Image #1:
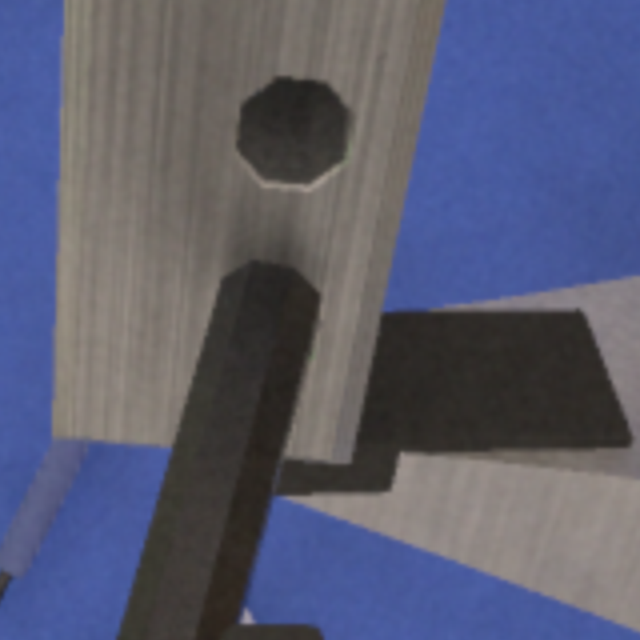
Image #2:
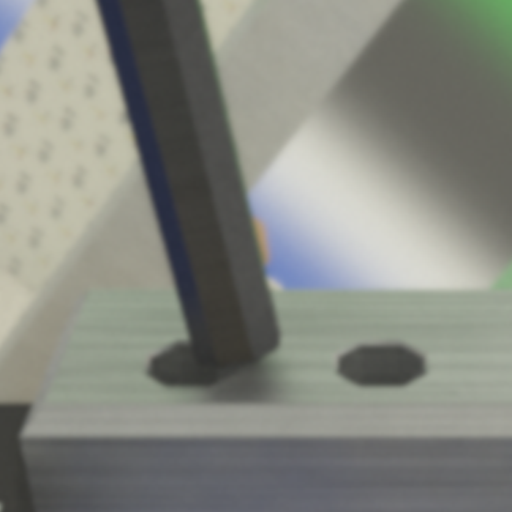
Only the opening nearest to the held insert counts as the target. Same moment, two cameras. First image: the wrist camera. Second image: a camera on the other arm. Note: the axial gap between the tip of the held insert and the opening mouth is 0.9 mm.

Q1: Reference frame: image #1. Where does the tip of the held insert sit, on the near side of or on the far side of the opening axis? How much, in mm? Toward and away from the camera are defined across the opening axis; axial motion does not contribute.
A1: 4.2 mm to the near side

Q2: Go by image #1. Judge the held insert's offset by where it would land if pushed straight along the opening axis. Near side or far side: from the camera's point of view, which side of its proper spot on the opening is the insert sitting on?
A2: Near side

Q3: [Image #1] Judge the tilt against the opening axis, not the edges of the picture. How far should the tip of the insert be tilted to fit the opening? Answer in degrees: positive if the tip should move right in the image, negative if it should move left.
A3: -10°

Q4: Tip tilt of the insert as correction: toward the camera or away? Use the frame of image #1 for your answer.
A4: As correction, the tip should be tilted 11° away from the camera.

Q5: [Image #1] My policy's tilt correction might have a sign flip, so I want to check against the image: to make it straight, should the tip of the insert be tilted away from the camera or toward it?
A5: The tip should be tilted away from the camera.
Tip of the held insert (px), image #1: [272, 295]
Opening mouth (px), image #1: [264, 335]
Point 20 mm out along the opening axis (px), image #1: [257, 521]
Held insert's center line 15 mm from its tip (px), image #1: [227, 458]
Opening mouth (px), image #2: [192, 363]
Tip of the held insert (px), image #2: [240, 353]
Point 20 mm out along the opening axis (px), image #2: [168, 125]
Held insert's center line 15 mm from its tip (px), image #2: [193, 173]
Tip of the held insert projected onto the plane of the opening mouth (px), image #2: [241, 363]
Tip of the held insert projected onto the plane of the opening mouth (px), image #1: [272, 287]

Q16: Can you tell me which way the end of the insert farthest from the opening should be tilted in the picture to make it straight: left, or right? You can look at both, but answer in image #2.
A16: Right

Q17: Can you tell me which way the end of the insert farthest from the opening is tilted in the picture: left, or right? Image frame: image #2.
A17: Left
